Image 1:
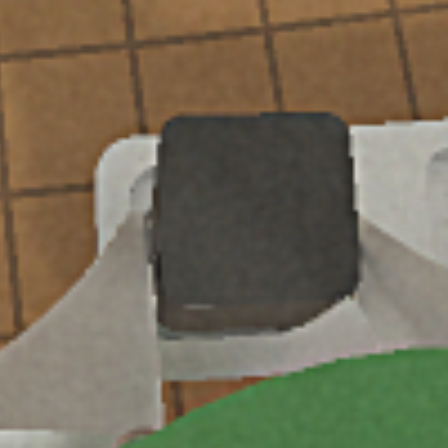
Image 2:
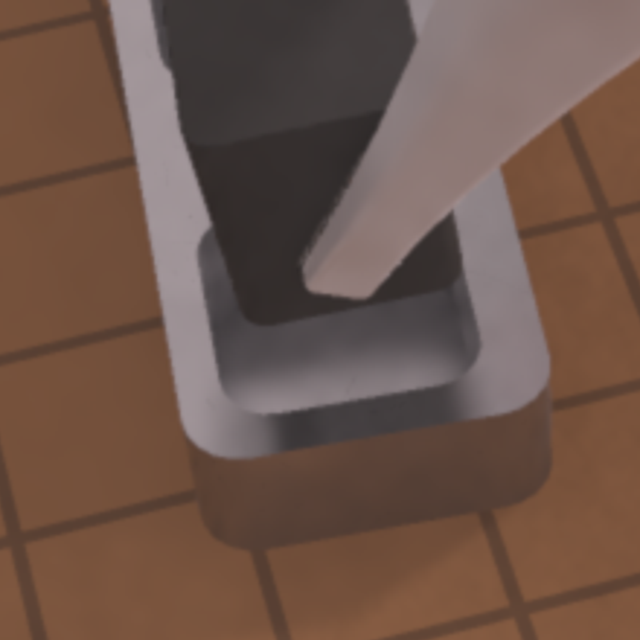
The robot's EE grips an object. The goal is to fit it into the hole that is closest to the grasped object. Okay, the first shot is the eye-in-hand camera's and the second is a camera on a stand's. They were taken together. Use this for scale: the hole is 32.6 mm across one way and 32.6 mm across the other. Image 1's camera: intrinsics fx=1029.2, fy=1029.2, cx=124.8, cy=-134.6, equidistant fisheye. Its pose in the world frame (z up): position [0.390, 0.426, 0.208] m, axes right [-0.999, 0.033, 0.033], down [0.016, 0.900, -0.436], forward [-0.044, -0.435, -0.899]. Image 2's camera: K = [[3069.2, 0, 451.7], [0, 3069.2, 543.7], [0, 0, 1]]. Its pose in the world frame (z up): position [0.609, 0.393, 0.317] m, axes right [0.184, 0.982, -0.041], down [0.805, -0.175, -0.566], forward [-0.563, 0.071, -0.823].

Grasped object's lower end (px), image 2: (340, 220)
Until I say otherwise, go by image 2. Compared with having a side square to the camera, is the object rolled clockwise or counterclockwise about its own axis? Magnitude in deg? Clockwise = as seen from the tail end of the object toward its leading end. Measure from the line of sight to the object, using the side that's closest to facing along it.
4° clockwise
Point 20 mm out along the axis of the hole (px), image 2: (325, 191)
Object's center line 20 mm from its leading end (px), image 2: (311, 114)
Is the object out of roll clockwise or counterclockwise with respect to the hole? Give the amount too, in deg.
2° clockwise
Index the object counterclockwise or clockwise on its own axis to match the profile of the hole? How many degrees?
2° counterclockwise
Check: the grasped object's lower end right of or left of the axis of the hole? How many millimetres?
1 mm right
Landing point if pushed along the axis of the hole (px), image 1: (224, 256)
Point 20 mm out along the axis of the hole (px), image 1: (236, 239)
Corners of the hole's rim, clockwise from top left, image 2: (190, 221), (441, 179), (490, 376), (226, 422)
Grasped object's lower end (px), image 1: (234, 250)
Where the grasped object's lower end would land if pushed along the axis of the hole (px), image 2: (348, 292)
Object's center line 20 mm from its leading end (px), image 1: (247, 227)
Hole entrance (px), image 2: (337, 297)
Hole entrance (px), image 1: (221, 248)
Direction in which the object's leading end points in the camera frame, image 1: [0.00, 0.53, 0.85]
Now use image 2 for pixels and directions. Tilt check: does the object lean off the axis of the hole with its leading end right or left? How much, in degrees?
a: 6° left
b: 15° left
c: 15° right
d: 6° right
d
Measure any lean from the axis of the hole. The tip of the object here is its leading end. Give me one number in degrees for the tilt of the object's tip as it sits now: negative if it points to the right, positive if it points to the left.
-6°
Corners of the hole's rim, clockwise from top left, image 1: (128, 165), (303, 157), (315, 330), (134, 341)
